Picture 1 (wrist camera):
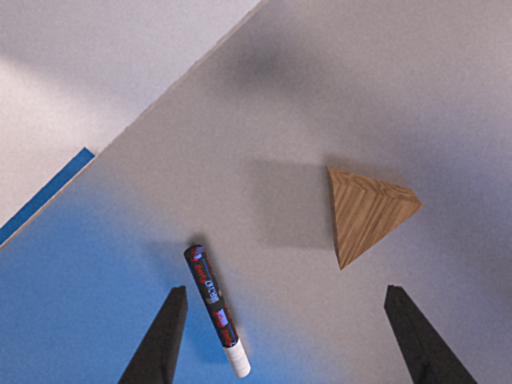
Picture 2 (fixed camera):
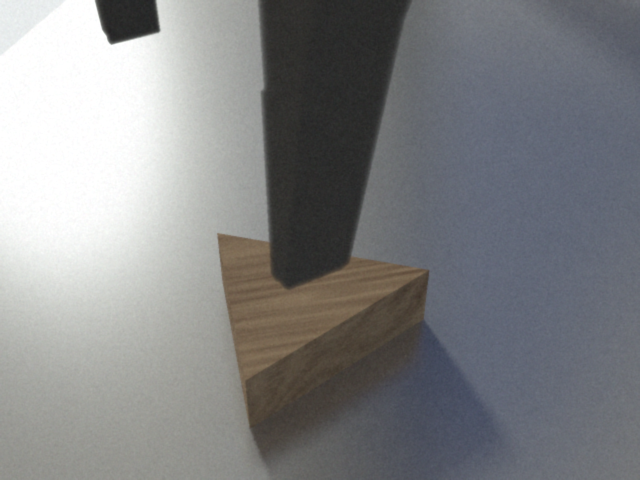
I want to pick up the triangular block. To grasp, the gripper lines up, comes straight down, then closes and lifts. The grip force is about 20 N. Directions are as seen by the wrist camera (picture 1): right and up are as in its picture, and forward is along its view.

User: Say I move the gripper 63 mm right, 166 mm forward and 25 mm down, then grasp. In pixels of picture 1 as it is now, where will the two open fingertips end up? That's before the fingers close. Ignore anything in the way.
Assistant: [306, 272] and [396, 271]

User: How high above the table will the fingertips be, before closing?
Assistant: 13 mm

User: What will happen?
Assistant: The fingers miss it, and close on air.
